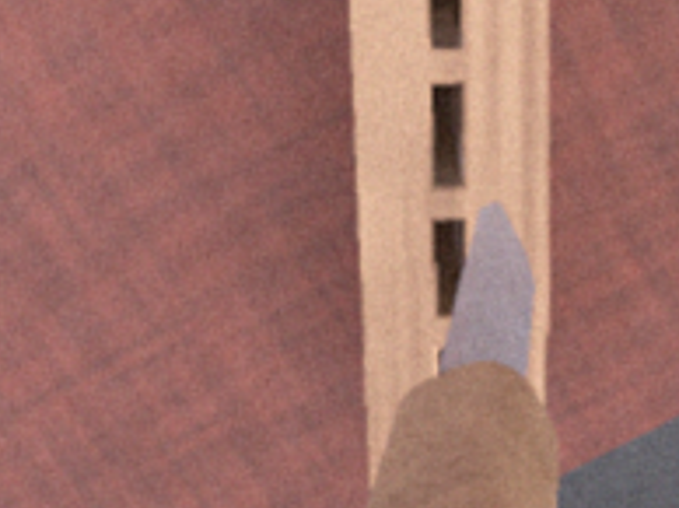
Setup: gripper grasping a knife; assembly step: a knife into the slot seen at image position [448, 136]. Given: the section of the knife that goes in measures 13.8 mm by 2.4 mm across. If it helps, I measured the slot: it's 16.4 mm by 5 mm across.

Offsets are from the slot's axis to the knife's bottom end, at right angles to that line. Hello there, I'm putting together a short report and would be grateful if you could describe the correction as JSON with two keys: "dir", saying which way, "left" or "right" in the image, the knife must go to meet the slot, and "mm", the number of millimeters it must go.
{"dir": "left", "mm": 5.8}
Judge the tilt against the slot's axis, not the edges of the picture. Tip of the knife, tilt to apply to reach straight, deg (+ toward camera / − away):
3°
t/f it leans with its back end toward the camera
true
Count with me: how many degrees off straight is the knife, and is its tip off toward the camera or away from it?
3 degrees, away from the camera.
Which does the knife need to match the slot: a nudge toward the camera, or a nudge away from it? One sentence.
It needs a nudge toward the camera.
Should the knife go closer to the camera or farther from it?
Closer
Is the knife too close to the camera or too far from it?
Too far
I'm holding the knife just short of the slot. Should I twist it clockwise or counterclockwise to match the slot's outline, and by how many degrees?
Clockwise, 25 degrees.
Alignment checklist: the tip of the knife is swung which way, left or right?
right
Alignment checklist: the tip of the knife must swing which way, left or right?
left
